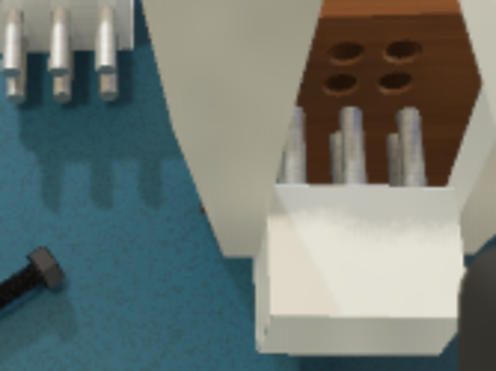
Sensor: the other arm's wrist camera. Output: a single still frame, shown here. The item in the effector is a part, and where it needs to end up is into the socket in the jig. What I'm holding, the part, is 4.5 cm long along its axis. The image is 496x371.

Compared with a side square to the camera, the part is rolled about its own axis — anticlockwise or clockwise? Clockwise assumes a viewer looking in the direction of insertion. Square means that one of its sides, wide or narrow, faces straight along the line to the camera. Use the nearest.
clockwise
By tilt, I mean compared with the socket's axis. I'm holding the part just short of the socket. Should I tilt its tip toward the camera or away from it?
Away from the camera.
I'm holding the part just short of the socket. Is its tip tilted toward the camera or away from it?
Toward the camera.
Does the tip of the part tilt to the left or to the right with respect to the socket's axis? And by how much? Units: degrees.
right, 3 degrees
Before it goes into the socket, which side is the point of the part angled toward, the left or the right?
It's angled toward the right.
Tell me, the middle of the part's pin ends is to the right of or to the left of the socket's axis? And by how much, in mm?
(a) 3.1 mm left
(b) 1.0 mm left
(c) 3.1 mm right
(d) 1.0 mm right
b
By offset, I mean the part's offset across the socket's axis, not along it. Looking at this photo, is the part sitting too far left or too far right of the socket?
It's sitting too far left.
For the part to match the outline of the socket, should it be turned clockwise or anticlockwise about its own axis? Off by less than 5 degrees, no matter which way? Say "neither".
neither
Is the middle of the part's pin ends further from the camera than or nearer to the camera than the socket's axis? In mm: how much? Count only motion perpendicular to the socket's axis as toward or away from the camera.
further, 1.5 mm
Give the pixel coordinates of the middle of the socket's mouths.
(343, 69)
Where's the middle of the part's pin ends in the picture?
(345, 124)
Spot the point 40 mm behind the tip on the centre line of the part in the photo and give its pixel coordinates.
(357, 311)
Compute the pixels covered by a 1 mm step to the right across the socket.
4.7
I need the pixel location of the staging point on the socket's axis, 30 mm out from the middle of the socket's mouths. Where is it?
(358, 194)
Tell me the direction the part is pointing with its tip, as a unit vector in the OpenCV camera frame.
[-0.02, -0.87, 0.50]
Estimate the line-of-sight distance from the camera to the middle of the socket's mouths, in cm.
28.7 cm
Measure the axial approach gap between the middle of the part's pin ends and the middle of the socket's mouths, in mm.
12.6 mm
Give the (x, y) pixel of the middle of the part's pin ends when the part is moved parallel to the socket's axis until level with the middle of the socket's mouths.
(339, 74)
